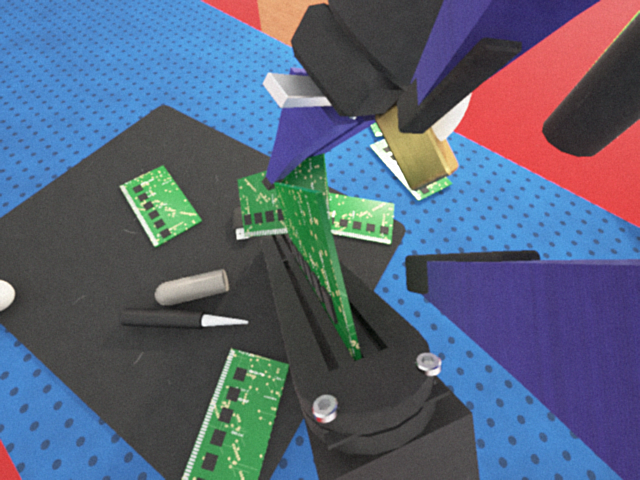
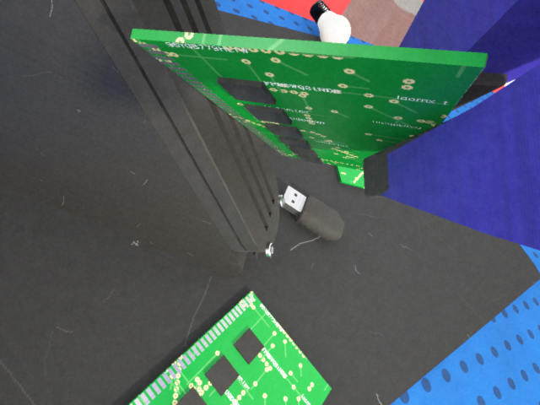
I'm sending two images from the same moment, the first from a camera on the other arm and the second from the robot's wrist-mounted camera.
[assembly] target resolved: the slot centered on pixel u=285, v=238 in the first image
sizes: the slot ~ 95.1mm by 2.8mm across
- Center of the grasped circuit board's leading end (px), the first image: (282, 233)
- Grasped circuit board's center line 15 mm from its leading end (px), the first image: (280, 214)
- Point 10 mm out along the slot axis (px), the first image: (281, 225)
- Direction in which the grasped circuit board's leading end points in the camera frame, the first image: [0.11, 0.99, 0.06]
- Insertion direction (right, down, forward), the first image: [0.24, 0.93, 0.28]
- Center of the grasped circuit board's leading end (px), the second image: (242, 122)
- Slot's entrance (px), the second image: (228, 110)
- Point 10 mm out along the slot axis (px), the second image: (260, 106)
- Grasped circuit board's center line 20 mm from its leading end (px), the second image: (307, 132)
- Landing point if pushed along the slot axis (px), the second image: (234, 123)
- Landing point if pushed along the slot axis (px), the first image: (283, 237)
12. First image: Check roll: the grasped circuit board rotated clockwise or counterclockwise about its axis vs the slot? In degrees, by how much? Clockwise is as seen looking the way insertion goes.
39 deg counterclockwise
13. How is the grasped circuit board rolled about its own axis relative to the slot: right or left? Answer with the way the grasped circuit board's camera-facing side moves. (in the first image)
Right
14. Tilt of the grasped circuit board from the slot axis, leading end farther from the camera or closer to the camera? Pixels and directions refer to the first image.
Closer
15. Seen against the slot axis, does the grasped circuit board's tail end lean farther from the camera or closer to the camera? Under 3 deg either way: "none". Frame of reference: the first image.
Farther
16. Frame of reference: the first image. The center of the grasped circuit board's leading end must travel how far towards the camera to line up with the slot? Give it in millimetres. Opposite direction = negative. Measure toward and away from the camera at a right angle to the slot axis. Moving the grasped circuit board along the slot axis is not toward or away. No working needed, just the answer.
4.6
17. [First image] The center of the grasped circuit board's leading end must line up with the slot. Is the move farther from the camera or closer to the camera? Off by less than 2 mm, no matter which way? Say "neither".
Closer
